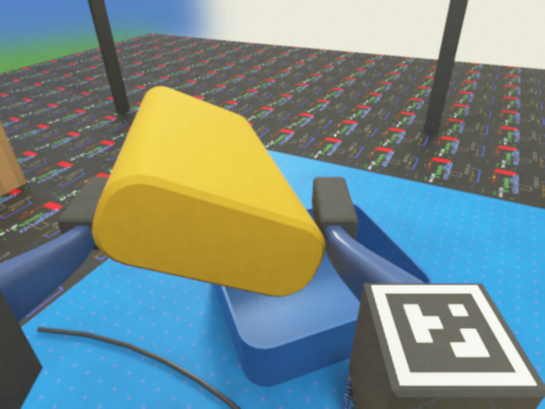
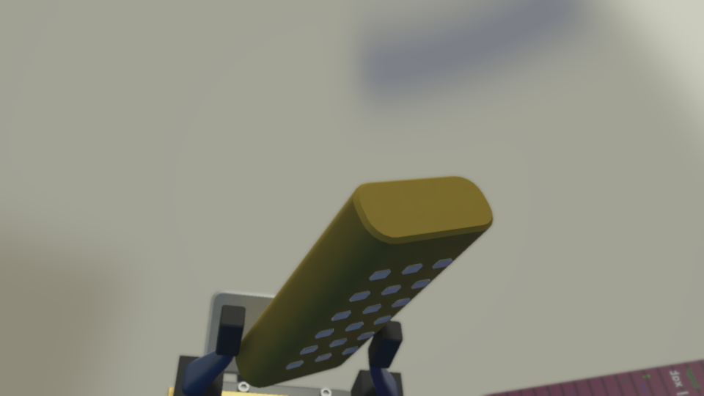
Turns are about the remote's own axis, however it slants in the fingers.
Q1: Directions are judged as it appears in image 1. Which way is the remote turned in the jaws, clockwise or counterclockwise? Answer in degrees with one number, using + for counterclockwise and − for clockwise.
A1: -24
